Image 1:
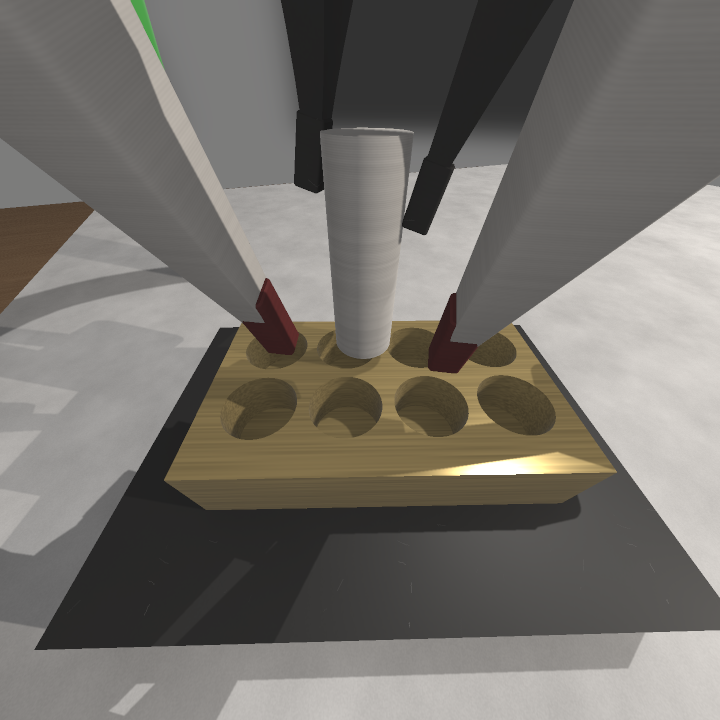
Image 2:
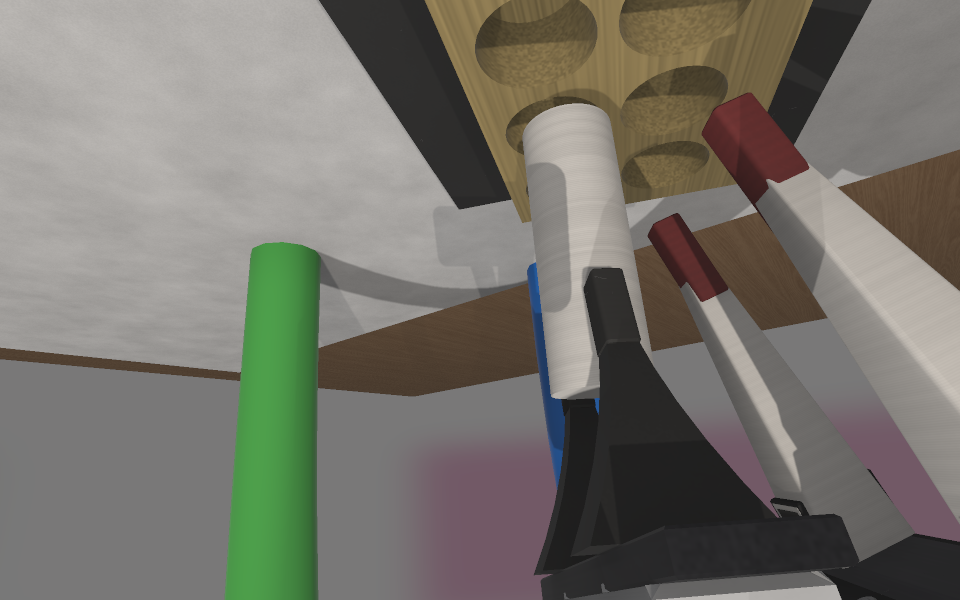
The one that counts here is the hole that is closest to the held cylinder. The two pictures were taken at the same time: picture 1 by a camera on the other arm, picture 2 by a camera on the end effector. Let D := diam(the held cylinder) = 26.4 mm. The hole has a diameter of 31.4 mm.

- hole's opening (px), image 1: (347, 346)
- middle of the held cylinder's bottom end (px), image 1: (363, 340)
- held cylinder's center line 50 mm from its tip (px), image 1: (364, 234)
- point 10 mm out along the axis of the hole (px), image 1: (346, 332)
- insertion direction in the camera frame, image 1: [-0.01, 0.70, 0.71]
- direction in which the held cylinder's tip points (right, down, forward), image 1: [-0.01, 0.70, 0.71]
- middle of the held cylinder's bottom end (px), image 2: (566, 133)
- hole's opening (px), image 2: (554, 129)
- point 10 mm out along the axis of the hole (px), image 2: (557, 156)
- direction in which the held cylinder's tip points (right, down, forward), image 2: [-0.07, -0.94, 0.32]
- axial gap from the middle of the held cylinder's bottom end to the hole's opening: 7.9 mm
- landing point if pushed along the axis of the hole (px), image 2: (562, 111)
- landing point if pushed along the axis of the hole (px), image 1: (362, 351)

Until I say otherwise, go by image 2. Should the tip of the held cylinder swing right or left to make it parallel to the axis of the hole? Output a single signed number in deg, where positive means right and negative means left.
0

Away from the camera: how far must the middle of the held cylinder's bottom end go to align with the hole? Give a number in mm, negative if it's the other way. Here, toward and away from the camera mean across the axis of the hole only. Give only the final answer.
8.3

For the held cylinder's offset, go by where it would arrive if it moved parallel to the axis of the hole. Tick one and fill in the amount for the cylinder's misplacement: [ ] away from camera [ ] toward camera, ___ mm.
Toward camera, 8.3 mm

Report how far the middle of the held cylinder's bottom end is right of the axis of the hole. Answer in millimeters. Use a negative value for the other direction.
3.5

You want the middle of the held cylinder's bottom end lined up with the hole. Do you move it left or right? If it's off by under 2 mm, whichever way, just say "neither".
left
